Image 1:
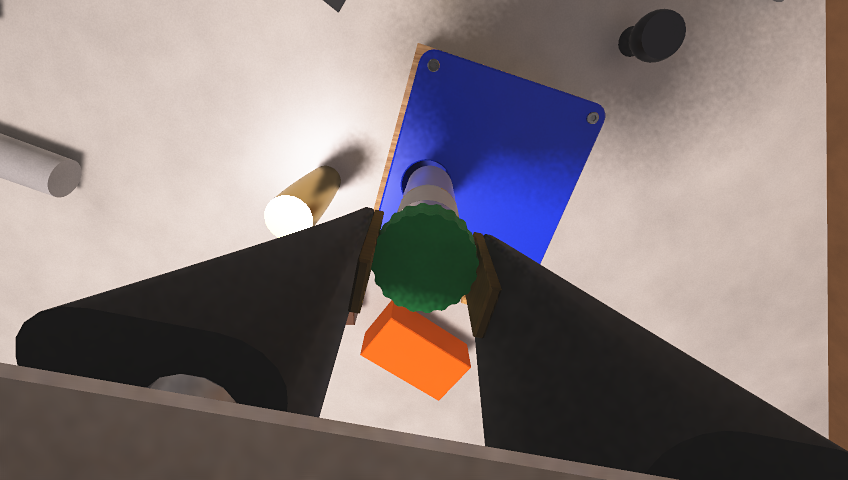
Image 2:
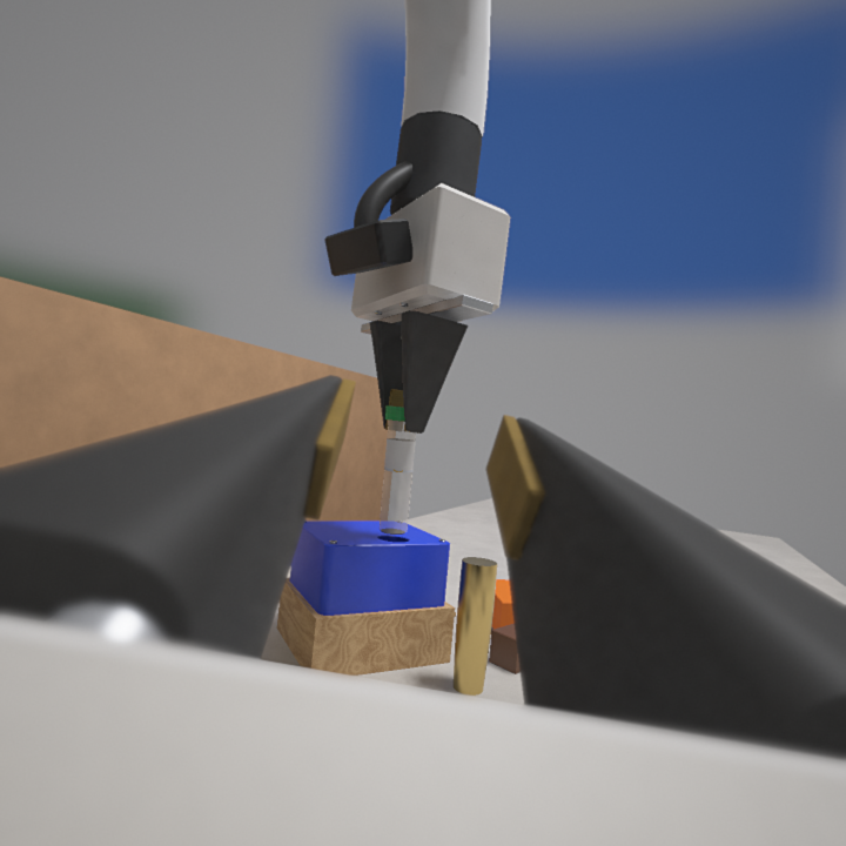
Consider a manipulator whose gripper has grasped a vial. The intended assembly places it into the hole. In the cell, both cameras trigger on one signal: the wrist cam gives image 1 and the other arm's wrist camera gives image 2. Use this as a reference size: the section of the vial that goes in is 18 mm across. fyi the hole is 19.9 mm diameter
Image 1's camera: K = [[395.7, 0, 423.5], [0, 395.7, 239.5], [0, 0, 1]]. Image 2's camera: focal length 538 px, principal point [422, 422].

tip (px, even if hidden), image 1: [429, 188]
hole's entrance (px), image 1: [426, 185]
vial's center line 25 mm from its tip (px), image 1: [428, 203]
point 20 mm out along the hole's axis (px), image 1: [427, 198]
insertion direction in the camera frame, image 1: [-0.01, -0.37, 0.93]
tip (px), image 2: [393, 531]
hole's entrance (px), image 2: [393, 538]
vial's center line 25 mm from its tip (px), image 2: [396, 492]
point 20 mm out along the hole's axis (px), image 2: [396, 506]
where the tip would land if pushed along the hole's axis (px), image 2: [392, 538]
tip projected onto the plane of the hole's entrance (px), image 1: [429, 185]
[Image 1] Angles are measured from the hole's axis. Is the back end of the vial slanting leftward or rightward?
It slants leftward.
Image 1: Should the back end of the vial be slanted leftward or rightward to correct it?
It should be slanted rightward.
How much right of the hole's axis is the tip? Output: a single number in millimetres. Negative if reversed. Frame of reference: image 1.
+1.3
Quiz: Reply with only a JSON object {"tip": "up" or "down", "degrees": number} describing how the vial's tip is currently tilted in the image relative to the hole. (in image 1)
{"tip": "down", "degrees": 2}
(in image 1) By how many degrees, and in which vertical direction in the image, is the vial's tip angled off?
2° down
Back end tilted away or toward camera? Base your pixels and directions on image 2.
toward
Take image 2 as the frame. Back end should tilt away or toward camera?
away
